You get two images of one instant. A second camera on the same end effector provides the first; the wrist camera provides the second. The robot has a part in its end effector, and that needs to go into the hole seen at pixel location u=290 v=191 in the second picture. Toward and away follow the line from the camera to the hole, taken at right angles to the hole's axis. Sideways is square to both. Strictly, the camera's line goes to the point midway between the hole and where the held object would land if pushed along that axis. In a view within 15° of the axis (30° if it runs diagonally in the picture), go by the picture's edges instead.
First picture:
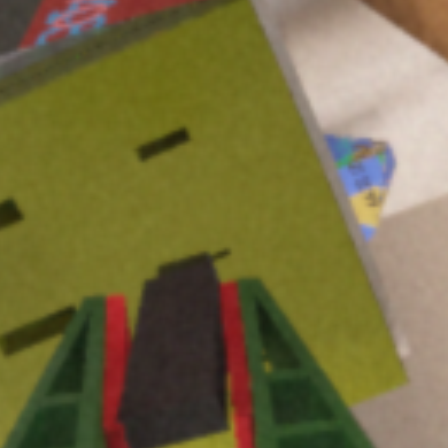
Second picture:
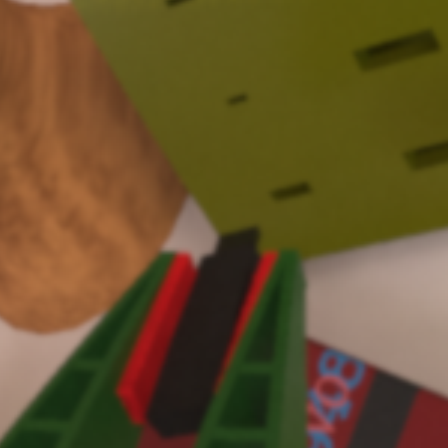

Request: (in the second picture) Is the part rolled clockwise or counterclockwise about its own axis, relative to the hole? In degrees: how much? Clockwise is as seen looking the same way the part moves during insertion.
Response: Clockwise, 4°
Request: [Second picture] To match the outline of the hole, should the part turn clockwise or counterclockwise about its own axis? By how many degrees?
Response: Counterclockwise, 4°
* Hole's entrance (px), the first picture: (162, 144)
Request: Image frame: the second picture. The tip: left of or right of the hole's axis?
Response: Left
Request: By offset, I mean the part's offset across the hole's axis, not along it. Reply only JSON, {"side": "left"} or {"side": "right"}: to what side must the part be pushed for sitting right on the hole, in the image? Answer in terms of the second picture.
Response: {"side": "right"}
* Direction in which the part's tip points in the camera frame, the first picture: [0.07, -0.55, 0.83]
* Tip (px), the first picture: (185, 262)
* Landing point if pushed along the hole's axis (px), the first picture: (173, 194)
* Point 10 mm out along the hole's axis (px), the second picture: (272, 233)
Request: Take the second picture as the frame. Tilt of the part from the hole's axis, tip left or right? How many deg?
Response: Left, 6°
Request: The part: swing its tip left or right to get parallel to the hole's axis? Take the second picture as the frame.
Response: Right
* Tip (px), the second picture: (240, 233)
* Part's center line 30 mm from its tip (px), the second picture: (193, 403)
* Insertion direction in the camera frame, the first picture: [-0.04, -0.55, 0.83]
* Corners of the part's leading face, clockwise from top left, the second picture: (218, 235), (258, 224), (262, 231), (222, 241)
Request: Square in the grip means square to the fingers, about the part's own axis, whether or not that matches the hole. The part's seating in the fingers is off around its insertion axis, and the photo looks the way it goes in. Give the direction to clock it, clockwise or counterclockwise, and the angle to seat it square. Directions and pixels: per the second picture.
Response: clockwise, 13°
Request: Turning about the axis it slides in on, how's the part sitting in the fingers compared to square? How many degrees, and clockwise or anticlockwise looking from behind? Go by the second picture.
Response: 13 degrees anticlockwise
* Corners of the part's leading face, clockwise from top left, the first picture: (157, 265), (208, 250), (212, 259), (161, 273)
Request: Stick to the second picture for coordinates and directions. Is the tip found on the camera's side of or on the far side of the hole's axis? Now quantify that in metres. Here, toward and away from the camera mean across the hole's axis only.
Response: Camera's side, 0.006 m
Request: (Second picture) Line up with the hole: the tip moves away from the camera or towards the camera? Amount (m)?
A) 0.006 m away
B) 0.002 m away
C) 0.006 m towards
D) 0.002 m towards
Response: A
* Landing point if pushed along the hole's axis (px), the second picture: (279, 154)
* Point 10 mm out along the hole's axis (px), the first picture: (168, 177)
